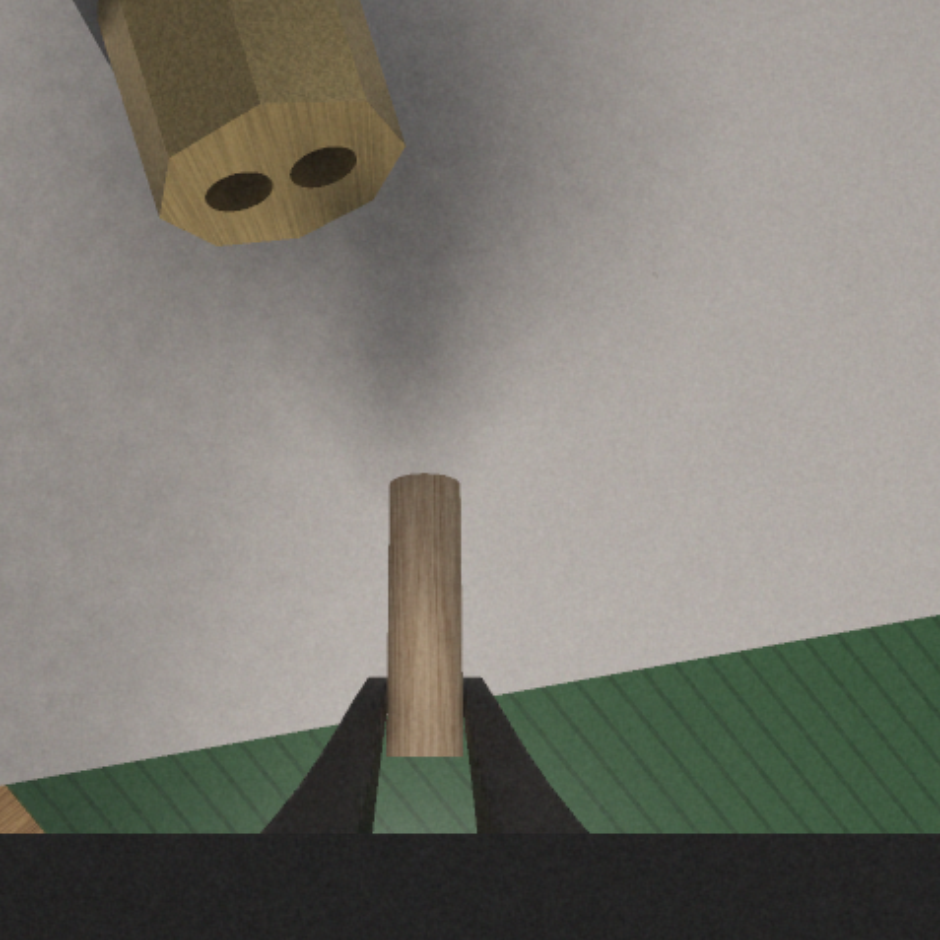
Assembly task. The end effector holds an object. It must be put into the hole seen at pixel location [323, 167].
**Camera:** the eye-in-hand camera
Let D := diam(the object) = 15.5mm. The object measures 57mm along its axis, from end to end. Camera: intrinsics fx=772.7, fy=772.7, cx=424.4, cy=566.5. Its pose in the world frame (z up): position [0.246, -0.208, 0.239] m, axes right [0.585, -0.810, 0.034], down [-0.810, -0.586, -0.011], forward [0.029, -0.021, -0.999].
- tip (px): (424, 485)
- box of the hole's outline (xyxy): [290, 146, 356, 187]
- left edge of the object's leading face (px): (389, 487)
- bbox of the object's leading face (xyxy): [389, 473, 460, 497]
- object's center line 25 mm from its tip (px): (424, 598)
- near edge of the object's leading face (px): (423, 473)
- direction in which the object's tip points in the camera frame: [0.00, -0.97, 0.23]

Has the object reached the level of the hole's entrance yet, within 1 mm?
no
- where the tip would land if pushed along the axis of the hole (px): (319, 149)

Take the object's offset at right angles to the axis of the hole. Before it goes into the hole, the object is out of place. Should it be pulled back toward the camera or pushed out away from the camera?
Pushed out

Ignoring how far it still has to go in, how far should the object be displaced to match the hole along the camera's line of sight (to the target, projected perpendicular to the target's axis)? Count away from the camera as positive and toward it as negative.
+7.6 mm

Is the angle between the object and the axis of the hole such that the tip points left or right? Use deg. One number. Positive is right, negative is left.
17

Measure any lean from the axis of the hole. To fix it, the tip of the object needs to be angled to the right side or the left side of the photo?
It needs to be angled to the left side.

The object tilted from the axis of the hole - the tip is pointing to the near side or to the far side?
far side

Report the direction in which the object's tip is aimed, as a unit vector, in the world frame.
[0.79, 0.57, -0.22]

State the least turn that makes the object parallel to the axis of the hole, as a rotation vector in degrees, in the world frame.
[10, -8, 18]

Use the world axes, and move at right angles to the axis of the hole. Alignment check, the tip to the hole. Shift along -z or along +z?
-z
